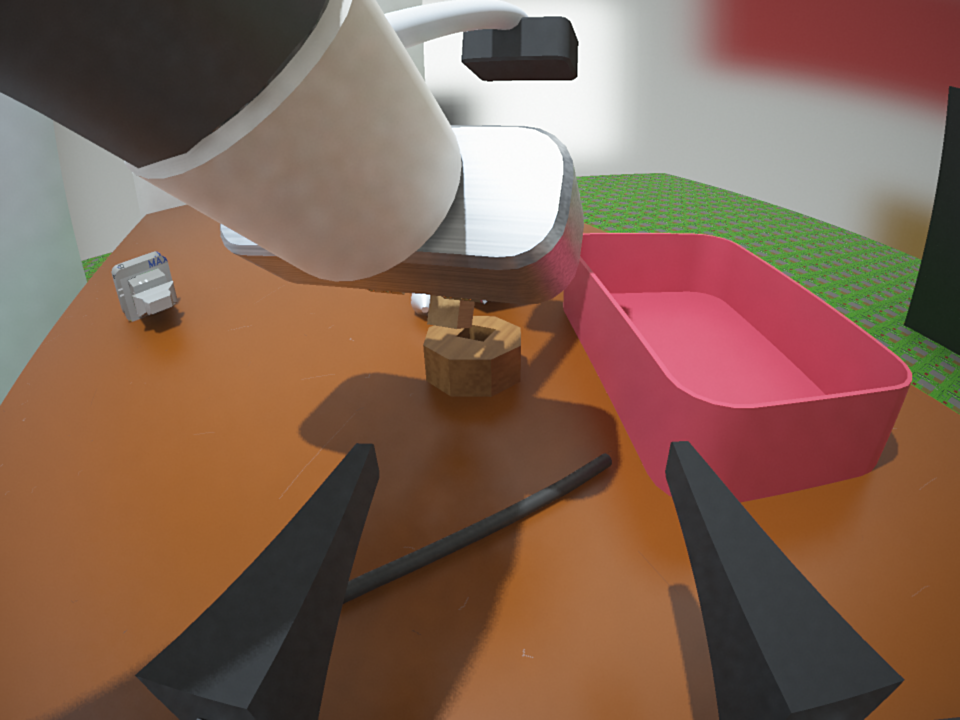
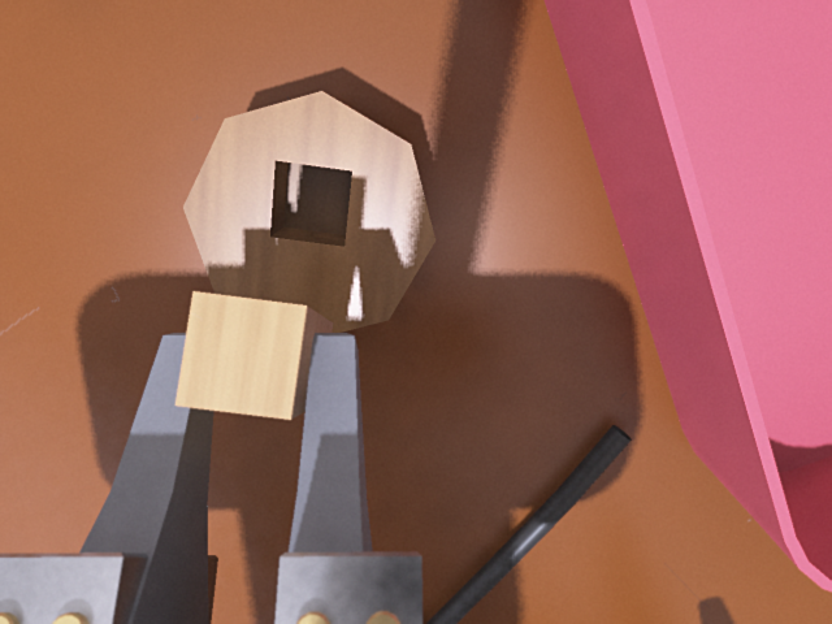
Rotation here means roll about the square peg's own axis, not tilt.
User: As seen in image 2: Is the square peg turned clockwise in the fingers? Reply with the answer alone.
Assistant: Yes

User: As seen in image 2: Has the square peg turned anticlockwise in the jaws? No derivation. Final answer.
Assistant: No

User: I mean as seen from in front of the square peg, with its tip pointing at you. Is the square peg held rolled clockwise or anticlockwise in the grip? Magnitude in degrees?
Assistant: 7 degrees anticlockwise
